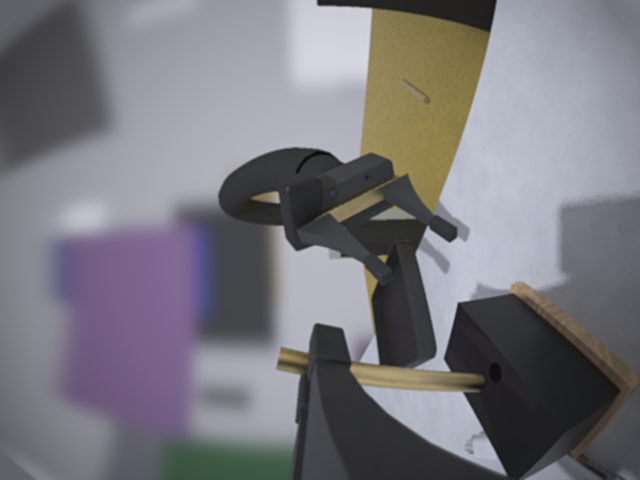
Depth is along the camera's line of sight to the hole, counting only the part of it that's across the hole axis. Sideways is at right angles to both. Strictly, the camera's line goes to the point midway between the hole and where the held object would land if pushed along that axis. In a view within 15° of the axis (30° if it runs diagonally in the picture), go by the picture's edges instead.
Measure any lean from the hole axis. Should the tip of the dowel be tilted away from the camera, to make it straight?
No

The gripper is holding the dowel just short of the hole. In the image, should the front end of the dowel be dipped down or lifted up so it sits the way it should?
up

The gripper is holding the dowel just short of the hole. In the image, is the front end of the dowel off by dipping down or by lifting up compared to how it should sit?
down

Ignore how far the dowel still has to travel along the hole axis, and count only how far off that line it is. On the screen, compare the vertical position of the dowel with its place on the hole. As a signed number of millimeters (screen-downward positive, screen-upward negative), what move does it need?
-3 mm

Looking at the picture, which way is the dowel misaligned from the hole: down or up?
Down

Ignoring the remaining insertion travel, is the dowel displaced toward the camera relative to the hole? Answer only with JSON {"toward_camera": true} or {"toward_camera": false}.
{"toward_camera": true}

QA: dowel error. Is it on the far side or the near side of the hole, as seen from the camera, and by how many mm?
Near side, 2 mm

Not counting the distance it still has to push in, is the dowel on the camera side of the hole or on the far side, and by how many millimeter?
On the camera side, 2 mm.
